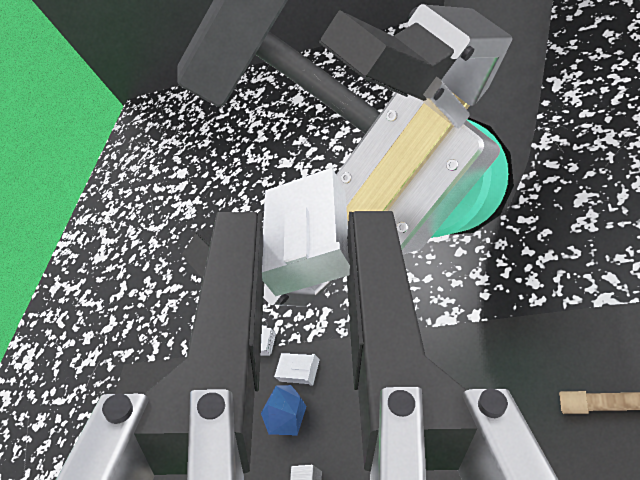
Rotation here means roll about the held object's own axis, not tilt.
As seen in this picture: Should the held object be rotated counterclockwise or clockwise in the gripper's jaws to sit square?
clockwise

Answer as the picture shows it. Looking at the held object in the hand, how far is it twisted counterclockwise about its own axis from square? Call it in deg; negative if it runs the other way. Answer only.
24

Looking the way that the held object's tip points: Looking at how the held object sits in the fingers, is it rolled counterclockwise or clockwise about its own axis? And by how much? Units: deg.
counterclockwise, 24 deg
